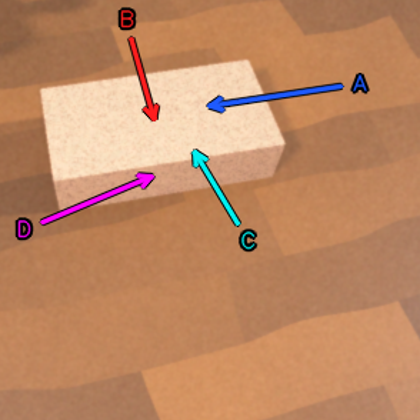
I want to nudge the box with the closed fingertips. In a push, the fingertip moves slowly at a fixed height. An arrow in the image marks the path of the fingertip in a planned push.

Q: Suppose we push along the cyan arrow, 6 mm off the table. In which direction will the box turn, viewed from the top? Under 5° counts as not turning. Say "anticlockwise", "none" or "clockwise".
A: anticlockwise

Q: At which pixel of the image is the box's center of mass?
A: (157, 133)

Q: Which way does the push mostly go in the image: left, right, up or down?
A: up

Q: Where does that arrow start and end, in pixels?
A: From (237, 223) to (195, 152)
